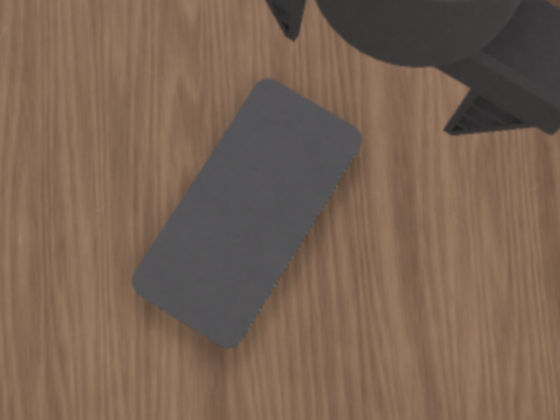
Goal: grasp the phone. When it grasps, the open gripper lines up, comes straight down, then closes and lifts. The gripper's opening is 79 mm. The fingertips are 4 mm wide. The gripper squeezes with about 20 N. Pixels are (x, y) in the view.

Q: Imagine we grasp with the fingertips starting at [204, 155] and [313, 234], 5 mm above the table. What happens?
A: It's held firmly, and lifts cleanly.
